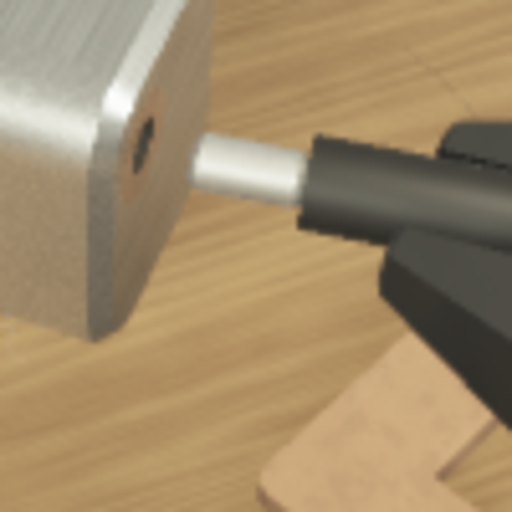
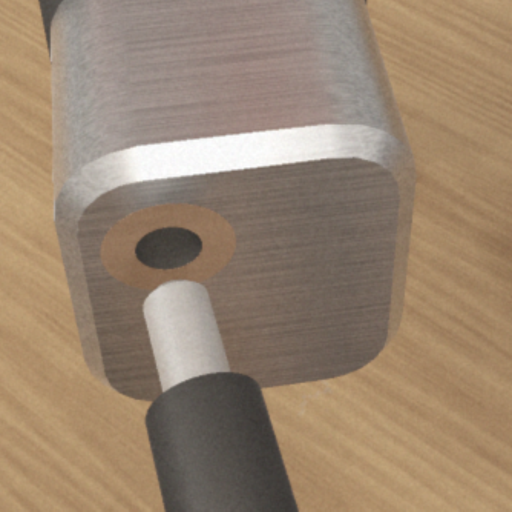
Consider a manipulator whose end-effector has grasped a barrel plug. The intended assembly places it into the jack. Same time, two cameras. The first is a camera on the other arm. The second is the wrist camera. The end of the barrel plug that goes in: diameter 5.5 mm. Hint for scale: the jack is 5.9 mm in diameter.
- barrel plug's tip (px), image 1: (192, 159)
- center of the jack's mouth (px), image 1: (143, 145)
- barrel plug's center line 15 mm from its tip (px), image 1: (348, 190)
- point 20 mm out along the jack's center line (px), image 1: (344, 205)
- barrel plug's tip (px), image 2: (173, 294)
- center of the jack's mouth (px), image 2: (168, 248)
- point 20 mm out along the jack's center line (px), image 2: (191, 460)
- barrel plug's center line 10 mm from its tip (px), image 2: (201, 396)
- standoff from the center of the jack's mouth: 0.5 cm
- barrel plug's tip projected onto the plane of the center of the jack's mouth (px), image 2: (168, 247)
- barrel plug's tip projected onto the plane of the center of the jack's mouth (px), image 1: (143, 144)
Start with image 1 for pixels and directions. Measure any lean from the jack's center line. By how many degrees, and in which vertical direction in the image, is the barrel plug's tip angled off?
5° down
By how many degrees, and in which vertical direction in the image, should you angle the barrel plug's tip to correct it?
5° up
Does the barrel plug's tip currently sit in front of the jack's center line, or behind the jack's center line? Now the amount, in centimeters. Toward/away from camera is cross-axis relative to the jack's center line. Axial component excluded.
0.0 cm
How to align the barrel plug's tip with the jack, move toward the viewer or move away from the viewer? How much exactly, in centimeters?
0.0 cm
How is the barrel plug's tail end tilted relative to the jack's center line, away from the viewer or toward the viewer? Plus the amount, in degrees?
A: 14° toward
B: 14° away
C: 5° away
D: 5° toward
C
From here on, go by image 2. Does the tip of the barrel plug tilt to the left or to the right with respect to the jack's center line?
left
